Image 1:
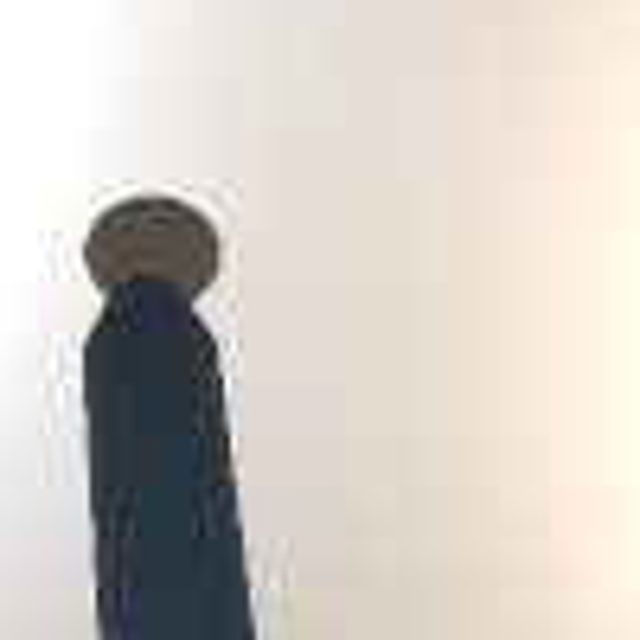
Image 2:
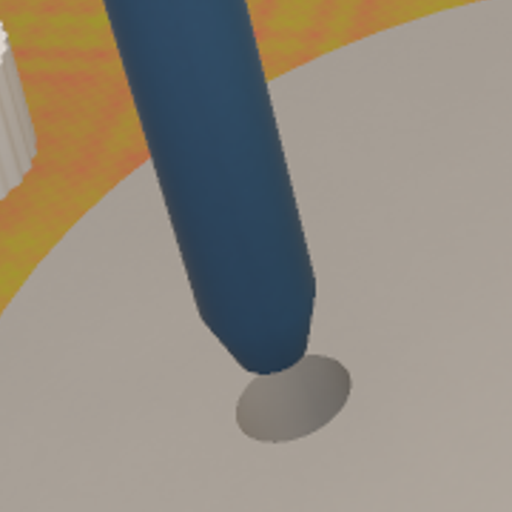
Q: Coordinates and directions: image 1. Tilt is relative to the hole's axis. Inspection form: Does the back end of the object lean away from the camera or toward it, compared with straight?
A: The back end leans 5° away from the camera.

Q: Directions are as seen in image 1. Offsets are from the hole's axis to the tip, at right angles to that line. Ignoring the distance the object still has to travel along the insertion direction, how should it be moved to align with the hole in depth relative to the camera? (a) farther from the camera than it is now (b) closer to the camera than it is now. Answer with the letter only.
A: b

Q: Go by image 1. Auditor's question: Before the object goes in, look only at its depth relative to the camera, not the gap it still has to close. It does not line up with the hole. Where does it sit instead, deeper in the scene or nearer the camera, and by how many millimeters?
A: Deeper in the scene, 1 mm

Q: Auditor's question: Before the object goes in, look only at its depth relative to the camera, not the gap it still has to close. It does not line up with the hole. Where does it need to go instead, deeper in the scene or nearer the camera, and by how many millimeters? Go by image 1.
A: Nearer the camera, 1 mm

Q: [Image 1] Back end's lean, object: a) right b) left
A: a
